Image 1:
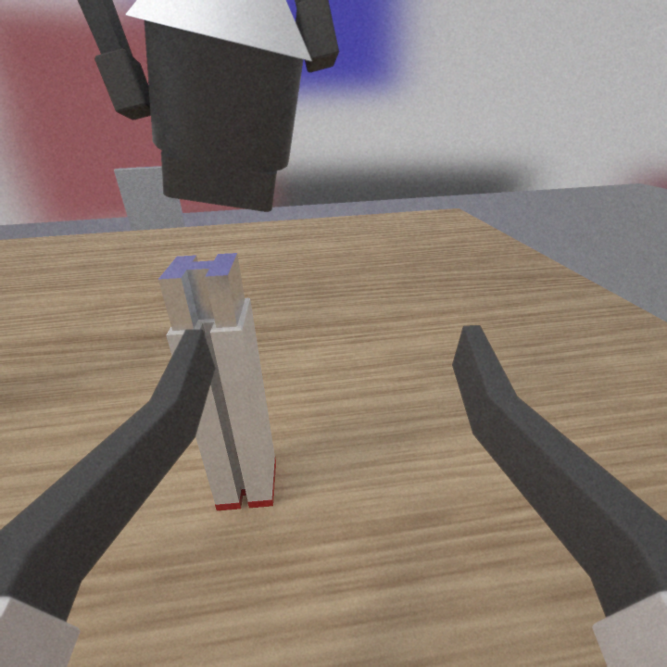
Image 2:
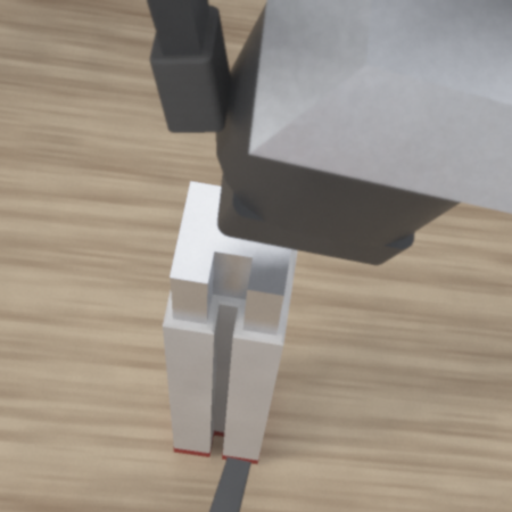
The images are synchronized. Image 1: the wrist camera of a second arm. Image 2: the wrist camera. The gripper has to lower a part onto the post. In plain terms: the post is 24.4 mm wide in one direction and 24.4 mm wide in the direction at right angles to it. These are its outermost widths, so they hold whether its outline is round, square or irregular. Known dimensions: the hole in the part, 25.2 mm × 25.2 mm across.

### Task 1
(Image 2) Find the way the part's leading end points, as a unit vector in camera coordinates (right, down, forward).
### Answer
[-0.36, 0.17, 0.92]
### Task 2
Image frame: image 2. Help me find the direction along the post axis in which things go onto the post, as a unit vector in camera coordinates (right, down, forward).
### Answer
[-0.15, 0.41, 0.90]
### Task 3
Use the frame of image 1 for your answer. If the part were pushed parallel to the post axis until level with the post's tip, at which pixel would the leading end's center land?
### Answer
(235, 261)
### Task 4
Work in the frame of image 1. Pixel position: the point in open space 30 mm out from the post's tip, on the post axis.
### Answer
(182, 182)
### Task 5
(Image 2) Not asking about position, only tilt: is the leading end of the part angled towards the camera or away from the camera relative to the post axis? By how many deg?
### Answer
Away, 12°
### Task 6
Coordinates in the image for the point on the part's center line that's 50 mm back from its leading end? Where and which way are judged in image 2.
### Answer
(427, 44)
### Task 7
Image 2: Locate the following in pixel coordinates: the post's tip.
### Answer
(236, 237)
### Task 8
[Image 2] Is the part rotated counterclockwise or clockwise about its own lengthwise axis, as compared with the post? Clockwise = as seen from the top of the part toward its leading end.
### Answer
Counterclockwise
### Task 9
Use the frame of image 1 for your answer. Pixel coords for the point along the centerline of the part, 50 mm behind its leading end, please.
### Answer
(230, 2)
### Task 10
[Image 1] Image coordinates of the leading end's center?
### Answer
(222, 184)
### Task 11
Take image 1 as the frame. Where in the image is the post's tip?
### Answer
(200, 265)
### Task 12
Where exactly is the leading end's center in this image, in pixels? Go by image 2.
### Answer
(311, 167)
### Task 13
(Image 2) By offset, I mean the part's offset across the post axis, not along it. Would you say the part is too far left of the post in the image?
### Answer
No
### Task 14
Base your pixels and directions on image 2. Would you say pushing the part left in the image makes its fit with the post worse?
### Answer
No
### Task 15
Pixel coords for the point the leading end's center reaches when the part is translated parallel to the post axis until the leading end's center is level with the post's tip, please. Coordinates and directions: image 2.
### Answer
(296, 241)
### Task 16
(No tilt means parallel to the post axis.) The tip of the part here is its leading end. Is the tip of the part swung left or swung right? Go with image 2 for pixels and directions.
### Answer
It's swung left.
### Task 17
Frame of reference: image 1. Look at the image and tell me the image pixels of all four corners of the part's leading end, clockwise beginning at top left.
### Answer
(179, 158), (270, 174), (272, 213), (161, 196)
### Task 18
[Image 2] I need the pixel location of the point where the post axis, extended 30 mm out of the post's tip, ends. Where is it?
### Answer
(242, 157)
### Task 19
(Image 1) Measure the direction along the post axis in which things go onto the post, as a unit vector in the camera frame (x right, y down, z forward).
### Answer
[0.04, 0.86, 0.50]
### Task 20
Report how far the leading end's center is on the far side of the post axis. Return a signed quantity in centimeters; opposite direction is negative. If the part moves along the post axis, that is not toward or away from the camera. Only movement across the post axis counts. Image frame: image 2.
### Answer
+0.12
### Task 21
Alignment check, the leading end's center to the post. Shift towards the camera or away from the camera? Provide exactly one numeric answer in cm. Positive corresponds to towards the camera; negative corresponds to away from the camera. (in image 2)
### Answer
+0.12
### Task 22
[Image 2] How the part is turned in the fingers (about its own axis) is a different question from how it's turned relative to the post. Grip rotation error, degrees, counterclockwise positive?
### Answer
-5°
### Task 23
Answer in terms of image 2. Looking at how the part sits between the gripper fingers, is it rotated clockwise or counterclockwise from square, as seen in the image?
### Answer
Clockwise
